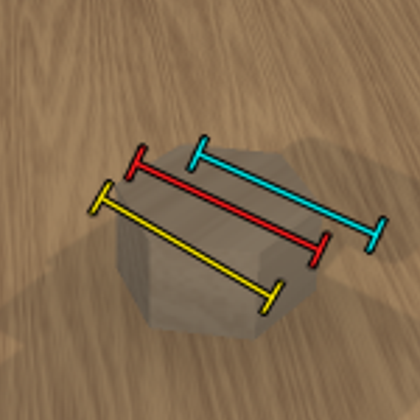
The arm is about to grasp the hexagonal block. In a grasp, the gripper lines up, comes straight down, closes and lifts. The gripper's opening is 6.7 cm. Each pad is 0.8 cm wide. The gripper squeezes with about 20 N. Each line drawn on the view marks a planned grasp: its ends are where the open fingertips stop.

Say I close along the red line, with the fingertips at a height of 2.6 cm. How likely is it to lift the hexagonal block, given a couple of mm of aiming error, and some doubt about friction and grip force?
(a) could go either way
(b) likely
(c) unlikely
b
